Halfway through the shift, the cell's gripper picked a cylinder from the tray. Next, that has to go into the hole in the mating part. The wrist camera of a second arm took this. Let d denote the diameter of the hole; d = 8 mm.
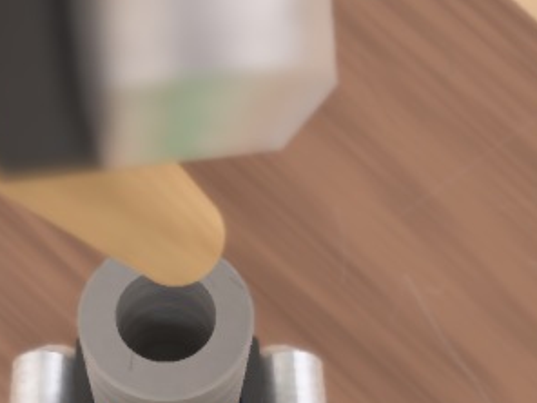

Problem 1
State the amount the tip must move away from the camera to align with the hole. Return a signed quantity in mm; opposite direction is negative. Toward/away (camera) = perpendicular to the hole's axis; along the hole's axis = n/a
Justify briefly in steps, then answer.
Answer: Tip at (176, 237), hole at (165, 315)
Gap along the axis ≈ 13.3 mm
Pushed straight in, it lands at (175, 319)
Its miss has a component of 3.8 px towards the camera
Scale that way ≈ 11.67 px/mm
Offset = 3.8 / 11.67 = 0.3 mm
Answer: 0.3
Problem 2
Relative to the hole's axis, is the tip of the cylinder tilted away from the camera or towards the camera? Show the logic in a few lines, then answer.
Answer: Tip at (176, 237)
10 mm back along its center line: (134, 202)
If it were straight, that would be at (177, 151)
The difference has a component of 44.3 px towards the camera
At about 15.55 px/mm, that's 44.3 / 15.55 = 2.8 mm
Its rear end leans asin(2.8 / 10) = 16° that way, so its tip points away from the camera
Answer: Away
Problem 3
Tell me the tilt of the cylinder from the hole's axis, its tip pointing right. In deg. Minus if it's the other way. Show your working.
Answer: Tip at (176, 237)
10 mm back along its center line: (134, 202)
If it were straight, that would be at (177, 151)
The difference has a component of 43.4 px left
At about 18.11 px/mm, that's 43.4 / 18.11 = 2.4 mm
Its rear end leans asin(2.4 / 10) = 14° that way, so its tip points right
Answer: 14
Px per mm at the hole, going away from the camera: 11.6
